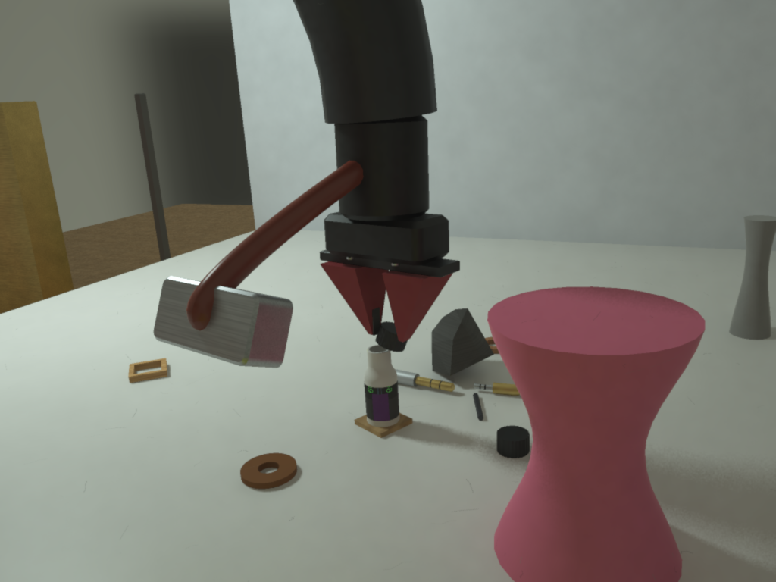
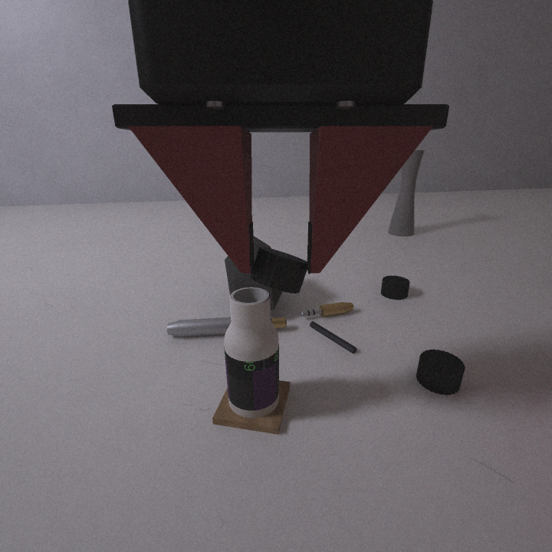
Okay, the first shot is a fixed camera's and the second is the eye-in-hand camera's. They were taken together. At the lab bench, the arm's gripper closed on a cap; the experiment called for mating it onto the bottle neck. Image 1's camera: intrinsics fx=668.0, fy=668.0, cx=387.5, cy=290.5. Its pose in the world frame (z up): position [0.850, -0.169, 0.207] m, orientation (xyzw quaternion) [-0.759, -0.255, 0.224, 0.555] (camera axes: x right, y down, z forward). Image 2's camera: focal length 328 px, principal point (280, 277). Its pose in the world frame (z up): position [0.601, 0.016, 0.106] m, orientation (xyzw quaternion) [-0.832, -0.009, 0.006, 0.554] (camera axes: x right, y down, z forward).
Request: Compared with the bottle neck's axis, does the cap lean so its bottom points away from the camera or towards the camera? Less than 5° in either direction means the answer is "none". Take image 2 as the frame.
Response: Towards
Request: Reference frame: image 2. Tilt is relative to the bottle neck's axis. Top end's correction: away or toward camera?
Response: toward
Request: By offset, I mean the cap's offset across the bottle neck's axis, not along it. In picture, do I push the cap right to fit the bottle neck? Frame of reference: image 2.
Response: No
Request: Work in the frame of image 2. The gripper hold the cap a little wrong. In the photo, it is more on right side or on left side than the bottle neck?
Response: Right side
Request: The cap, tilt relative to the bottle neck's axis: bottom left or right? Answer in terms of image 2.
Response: Left
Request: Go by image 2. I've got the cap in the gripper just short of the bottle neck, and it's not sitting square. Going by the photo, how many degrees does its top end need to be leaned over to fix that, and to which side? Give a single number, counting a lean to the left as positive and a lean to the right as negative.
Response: 19°
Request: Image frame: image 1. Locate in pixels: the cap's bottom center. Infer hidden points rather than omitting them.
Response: (389, 344)
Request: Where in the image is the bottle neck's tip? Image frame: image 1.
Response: (378, 348)
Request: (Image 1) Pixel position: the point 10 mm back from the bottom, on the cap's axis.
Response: (395, 330)
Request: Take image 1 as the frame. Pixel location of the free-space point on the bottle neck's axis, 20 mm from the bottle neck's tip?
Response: (376, 318)
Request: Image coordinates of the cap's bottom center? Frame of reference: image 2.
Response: (274, 283)
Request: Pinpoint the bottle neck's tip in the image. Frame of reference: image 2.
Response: (249, 295)
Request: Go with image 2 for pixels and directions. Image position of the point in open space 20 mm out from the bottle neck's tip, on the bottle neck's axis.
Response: (247, 243)
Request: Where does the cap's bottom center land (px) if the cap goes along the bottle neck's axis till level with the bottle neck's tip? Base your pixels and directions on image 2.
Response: (274, 295)
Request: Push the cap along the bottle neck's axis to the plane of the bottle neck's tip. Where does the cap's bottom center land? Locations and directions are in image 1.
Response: (390, 351)
